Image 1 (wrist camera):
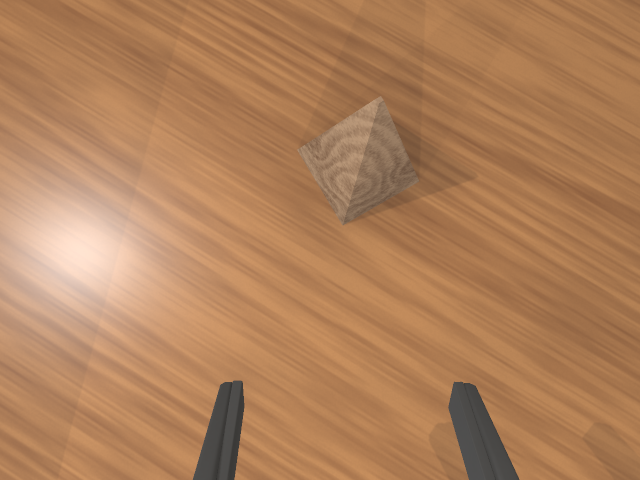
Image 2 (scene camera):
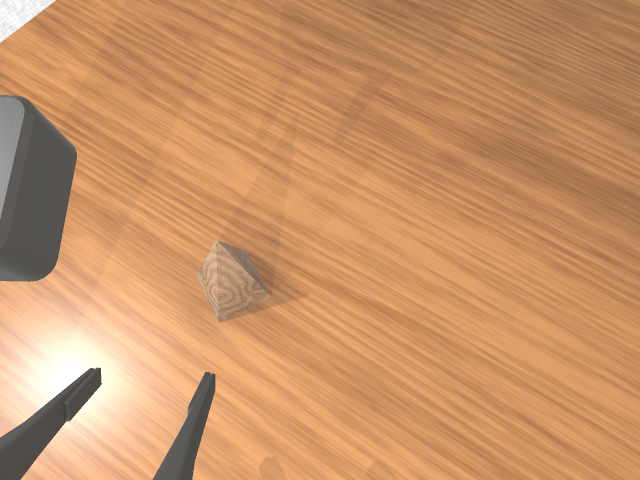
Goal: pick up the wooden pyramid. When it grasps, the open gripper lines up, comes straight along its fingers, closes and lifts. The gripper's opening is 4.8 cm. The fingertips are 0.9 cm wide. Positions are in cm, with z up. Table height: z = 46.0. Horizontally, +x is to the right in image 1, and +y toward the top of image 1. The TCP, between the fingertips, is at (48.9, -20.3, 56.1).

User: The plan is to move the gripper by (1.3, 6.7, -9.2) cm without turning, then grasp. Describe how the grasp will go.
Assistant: It slips out as the fingers close.

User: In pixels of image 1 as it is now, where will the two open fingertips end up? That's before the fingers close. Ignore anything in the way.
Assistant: (302, 200) and (414, 202)

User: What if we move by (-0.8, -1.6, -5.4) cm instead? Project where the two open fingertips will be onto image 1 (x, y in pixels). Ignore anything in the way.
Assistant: (238, 423) and (384, 423)

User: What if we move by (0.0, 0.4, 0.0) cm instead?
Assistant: (244, 376) and (449, 377)

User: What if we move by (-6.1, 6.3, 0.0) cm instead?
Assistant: (0, 129) and (196, 133)

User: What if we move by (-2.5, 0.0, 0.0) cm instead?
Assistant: (133, 393) and (342, 394)
